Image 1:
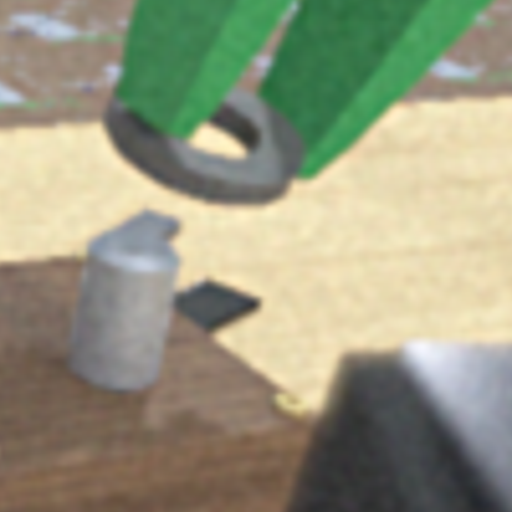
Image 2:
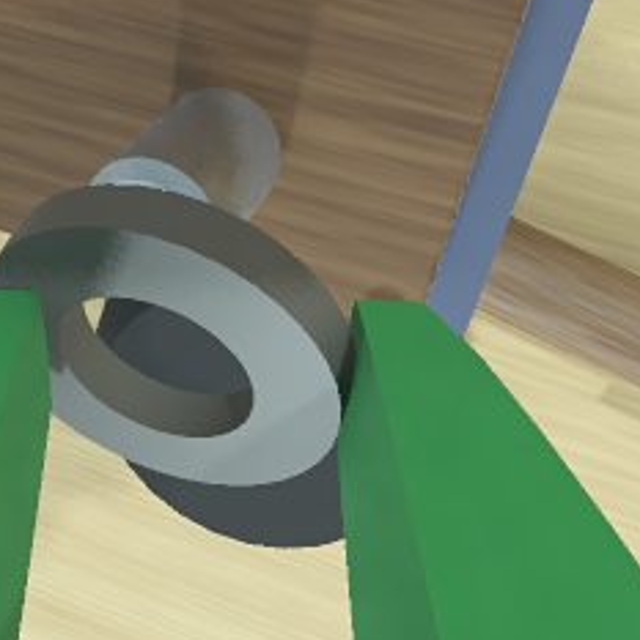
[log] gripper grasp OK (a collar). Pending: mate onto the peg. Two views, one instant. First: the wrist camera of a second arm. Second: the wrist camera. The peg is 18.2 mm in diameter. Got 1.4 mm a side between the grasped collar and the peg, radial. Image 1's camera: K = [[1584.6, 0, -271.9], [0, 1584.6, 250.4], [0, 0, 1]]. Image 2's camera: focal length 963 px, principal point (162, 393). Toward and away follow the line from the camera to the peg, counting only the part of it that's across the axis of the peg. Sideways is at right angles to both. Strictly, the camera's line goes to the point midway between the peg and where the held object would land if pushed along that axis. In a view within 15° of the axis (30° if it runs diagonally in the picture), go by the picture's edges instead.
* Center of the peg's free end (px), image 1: (136, 242)
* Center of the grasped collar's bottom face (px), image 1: (196, 148)
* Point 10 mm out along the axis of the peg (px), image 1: (145, 195)
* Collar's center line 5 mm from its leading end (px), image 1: (206, 127)
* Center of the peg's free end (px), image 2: (143, 235)
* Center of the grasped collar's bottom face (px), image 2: (175, 328)
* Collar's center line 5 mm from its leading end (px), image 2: (157, 364)
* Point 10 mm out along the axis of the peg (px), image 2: (109, 273)
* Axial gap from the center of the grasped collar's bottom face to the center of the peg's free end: 18 mm
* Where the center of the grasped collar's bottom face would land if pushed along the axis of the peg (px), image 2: (233, 250)
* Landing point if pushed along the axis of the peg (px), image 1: (178, 234)
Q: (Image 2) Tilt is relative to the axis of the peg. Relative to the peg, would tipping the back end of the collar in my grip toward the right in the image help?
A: No
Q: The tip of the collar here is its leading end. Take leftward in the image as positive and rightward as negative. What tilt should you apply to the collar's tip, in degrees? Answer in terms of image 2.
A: -9°
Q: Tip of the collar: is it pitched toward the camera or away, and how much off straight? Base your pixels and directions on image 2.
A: Toward, 14°
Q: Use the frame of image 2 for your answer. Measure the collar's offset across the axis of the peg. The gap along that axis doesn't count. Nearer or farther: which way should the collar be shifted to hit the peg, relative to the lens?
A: Farther
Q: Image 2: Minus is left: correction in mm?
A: -9 mm
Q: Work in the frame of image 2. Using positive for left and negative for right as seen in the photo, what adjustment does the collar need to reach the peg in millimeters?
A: +9 mm
